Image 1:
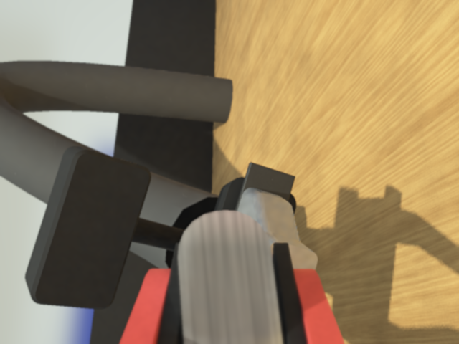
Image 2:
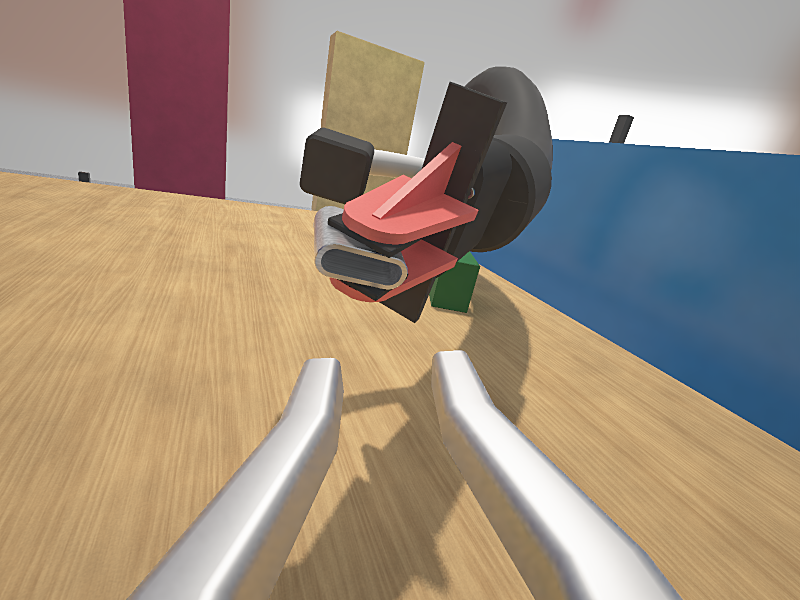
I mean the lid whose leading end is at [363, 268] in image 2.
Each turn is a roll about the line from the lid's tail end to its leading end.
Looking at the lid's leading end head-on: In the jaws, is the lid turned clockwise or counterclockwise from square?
Clockwise
